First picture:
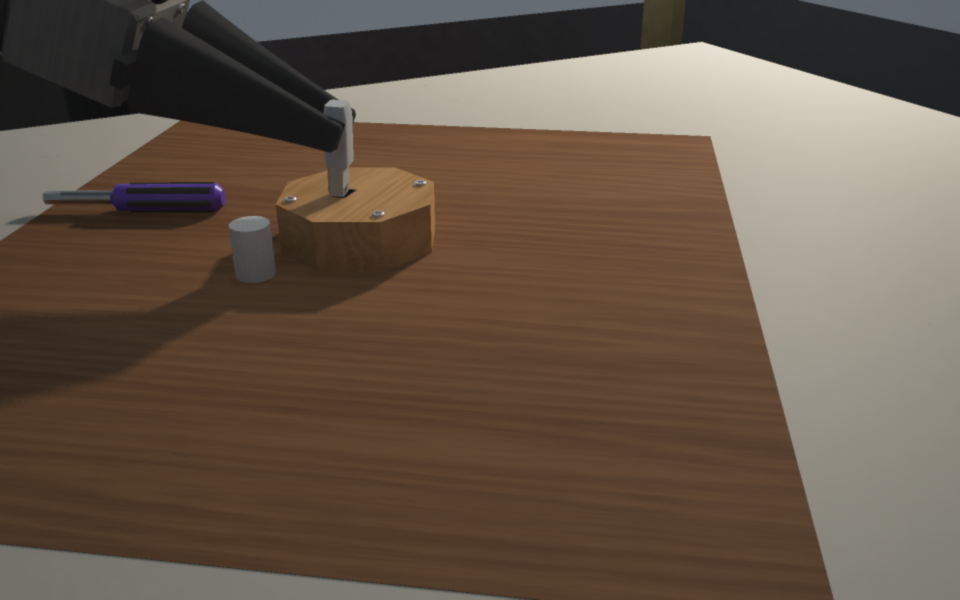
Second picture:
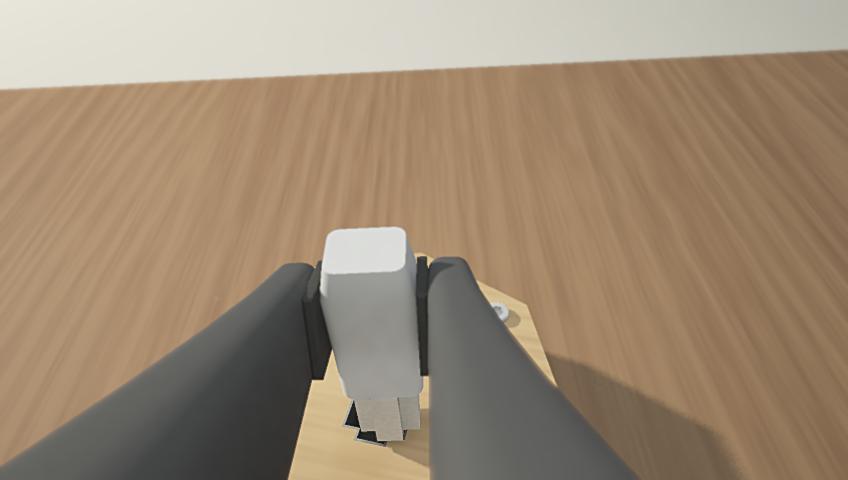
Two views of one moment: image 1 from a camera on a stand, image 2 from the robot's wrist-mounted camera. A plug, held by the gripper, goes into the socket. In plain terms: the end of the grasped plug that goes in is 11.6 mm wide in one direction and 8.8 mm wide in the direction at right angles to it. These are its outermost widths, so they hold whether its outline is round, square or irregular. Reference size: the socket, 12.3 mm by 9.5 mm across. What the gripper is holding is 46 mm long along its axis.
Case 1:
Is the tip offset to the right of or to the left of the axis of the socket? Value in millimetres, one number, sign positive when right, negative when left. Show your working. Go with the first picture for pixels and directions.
Tip at (340, 192), socket at (344, 193)
Gap along the axis ≈ 1.3 mm
Pushed straight in, it lands at (340, 194)
Its miss has a component of 3.6 px left
Scale that way ≈ 2.0 px/mm
Offset = 3.6 / 2.0 = 1.8 mm
So: -1.8
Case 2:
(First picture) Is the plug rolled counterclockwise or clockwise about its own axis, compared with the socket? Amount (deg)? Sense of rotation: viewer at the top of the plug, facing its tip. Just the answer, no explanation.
Counterclockwise, 15°
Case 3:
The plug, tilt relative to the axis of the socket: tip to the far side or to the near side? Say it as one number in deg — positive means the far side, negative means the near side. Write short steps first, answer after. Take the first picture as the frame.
Tip at (340, 192)
30 mm back along its center line: (338, 134)
If it were straight, that would be at (335, 134)
The difference has a component of 0.1 px to the near side
At about 0.62 px/mm, that's 0.1 / 0.62 = 0.2 mm
Its top leans asin(0.2 / 30) = 0° that way
So: 0
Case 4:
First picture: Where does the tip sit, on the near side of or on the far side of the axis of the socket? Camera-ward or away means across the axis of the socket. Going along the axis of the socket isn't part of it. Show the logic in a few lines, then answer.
The first picture: tip at (340, 192), socket at (344, 193)
The second picture: tip at (391, 415), socket at (378, 414)
Let g be the gap along the axis, d the offset away from the first picture's camera, and s the offset to the right in the first picture
s ≈ -1.8 mm
In the first picture it looks 0.4 mm out along the axis: 0.93 g + 0.35 d = 0.4
In the second picture it looks 2.4 mm across the axis (right is positive): -1.0 d - 0.09 s = 2.4
Solving: g = 1.3 mm, d = -2.2 mm
So: Near side
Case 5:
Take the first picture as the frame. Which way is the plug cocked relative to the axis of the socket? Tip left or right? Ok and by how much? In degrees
Left, 2°
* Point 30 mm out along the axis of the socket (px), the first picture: (339, 135)
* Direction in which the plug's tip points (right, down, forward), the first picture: [-0.04, 0.88, 0.47]
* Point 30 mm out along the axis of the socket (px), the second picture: (361, 324)
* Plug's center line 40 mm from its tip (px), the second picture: (369, 276)
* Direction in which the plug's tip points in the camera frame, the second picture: [0.05, 0.75, 0.66]
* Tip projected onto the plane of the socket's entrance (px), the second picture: (391, 419)
